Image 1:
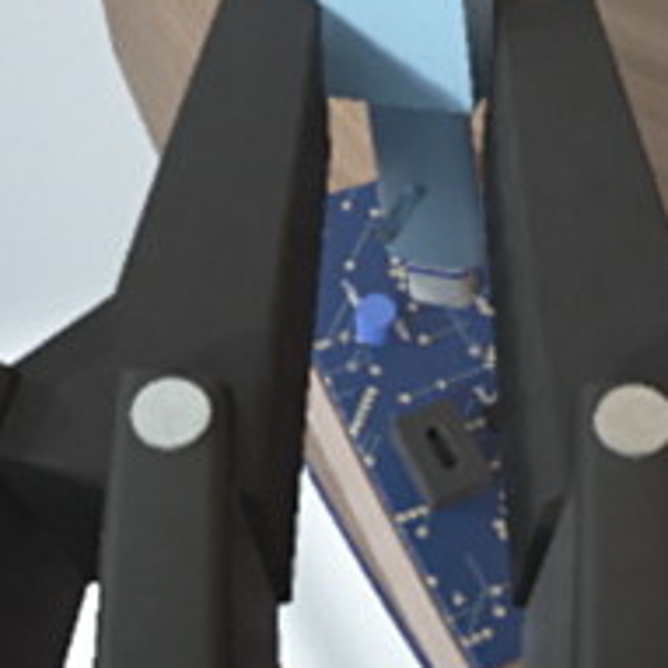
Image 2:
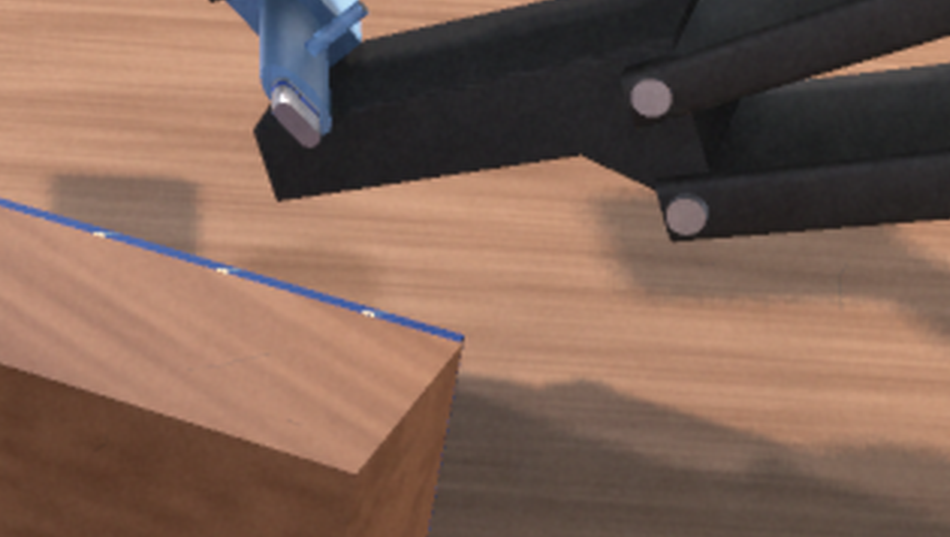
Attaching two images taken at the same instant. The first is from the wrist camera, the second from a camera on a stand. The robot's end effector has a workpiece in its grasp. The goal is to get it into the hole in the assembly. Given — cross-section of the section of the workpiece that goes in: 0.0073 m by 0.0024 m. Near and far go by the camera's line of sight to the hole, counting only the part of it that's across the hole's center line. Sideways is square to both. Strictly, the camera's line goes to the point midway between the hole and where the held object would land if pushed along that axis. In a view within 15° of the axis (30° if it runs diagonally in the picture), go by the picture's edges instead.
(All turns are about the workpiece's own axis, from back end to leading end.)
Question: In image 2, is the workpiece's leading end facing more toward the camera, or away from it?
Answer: toward
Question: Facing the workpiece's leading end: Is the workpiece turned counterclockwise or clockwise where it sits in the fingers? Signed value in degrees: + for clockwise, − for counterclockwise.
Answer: -23
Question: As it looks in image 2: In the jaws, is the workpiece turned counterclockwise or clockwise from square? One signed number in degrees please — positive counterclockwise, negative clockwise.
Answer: +23
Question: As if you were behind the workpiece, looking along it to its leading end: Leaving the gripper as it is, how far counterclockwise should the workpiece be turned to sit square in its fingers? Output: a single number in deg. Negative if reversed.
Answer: +23
